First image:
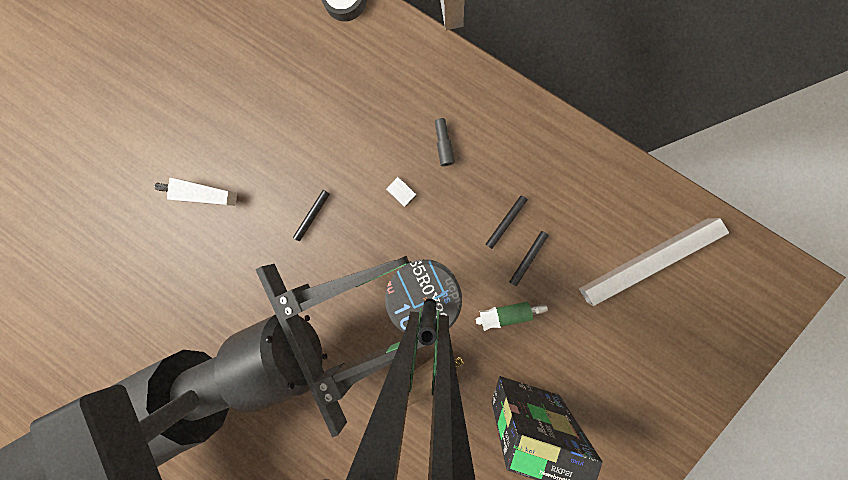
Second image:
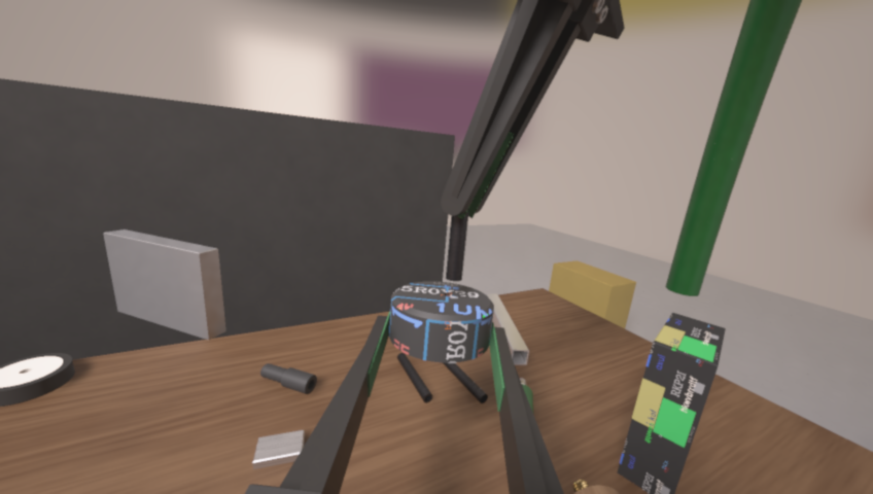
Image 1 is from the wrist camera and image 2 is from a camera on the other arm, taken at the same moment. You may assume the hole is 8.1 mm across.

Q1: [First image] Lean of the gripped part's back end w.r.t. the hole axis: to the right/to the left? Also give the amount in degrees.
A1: 0 degrees

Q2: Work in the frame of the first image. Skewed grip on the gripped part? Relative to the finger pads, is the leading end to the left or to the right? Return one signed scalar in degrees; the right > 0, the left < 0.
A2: 0
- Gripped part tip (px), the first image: [429, 307]
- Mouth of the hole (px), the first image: [430, 304]
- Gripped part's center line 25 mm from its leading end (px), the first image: [428, 318]
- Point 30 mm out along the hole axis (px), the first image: [428, 316]
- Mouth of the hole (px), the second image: [452, 295]
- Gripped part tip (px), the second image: [453, 278]
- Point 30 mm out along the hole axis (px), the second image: [458, 232]
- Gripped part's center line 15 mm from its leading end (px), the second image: [456, 247]
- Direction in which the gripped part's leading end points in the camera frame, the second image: [-0.08, 0.98, 0.20]
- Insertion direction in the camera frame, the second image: [-0.08, 0.98, 0.20]
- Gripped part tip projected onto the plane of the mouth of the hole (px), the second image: [452, 295]
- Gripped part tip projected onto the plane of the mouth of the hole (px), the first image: [430, 304]

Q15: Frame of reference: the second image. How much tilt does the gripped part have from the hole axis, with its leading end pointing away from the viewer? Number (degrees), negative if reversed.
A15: 0

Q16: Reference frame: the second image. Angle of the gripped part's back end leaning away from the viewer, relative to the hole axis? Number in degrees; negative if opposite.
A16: 0
